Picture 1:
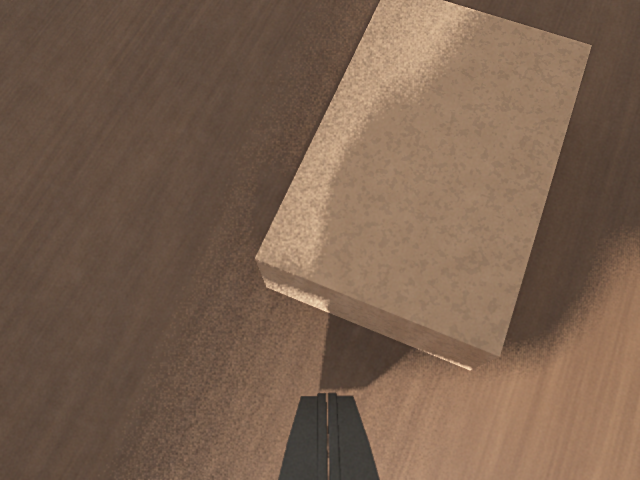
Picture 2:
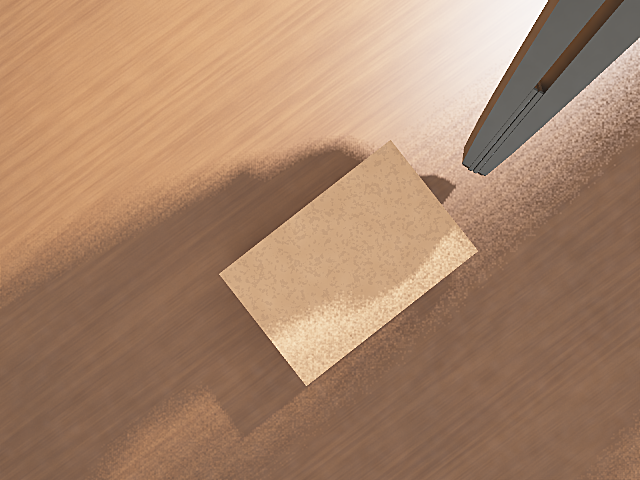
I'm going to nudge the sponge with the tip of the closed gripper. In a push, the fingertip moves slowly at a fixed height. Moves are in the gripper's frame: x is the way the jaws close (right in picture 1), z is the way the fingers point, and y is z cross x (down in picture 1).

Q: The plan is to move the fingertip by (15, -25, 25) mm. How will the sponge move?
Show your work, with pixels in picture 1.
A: The push goes from (327, 418) to (383, 273).
In picture 1, it goes mostly up.
The center of mass is at (427, 167).
The push's line passes through the center of mass.
Pushing up, through the center of mass, slides it with almost no turn.
Answer: It slides along with almost no turn.

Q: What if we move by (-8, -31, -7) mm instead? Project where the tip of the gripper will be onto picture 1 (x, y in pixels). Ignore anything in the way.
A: (284, 324)

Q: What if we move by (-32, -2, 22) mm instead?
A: (208, 356)
